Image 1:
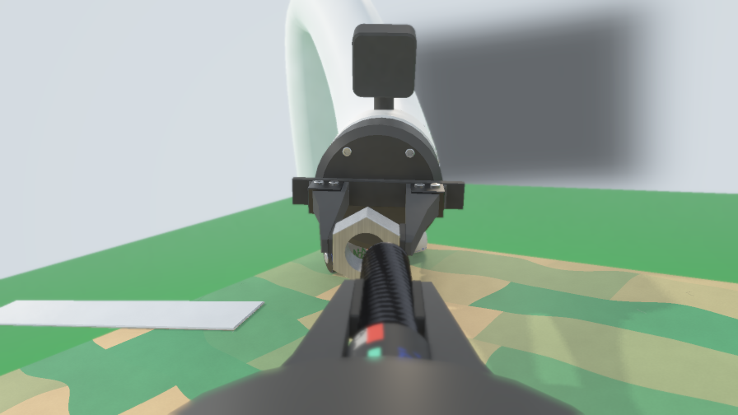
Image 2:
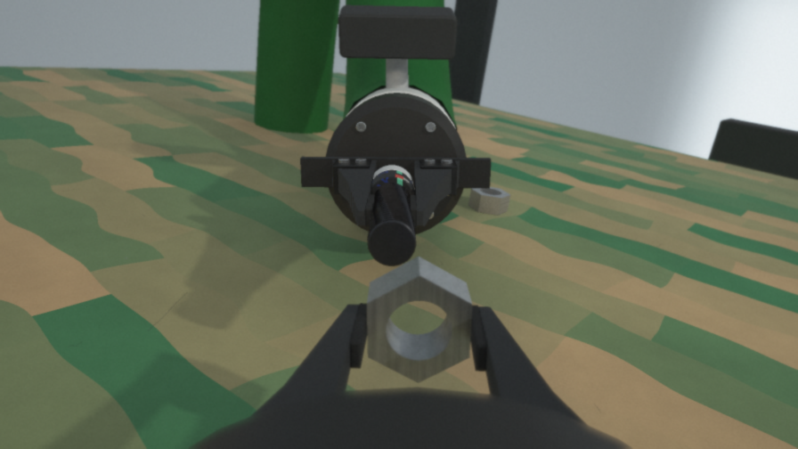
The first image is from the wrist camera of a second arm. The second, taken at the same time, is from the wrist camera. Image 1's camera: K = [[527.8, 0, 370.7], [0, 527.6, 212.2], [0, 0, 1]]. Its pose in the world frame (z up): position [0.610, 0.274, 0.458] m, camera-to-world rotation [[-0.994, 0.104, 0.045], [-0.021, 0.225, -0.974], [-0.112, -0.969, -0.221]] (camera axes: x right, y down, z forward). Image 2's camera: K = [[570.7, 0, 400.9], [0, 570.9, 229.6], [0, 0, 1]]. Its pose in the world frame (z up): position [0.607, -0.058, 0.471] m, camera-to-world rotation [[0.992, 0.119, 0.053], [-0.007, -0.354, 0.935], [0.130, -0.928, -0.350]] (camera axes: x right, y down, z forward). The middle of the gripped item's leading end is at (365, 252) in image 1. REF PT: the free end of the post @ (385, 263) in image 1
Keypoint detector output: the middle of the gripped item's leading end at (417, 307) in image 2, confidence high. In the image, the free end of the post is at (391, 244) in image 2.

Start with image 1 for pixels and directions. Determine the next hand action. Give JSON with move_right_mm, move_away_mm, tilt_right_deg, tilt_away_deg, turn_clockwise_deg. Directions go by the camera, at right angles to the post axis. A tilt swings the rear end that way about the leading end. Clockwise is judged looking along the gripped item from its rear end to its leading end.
{"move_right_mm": 6.9, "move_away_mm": -8.1, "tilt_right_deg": -1, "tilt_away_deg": -1, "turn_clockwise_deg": 0}
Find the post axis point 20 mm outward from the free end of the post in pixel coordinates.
(384, 242)
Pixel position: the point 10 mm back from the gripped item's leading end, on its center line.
(367, 244)
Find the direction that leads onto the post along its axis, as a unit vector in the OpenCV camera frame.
[-0.01, 0.29, -0.96]
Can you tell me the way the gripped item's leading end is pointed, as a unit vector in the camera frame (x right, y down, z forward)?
[-0.03, 0.28, -0.96]
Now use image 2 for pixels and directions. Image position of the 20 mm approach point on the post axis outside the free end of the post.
(391, 266)
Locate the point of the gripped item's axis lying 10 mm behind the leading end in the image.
(418, 324)
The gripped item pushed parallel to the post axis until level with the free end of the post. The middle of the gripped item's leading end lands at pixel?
(413, 268)
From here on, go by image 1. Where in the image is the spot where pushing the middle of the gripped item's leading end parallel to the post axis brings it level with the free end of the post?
(363, 286)
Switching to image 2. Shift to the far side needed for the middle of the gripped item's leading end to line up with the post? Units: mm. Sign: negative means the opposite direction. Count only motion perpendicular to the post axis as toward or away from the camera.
-8.5
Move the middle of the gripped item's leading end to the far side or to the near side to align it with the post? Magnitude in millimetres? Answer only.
8.5 mm to the near side
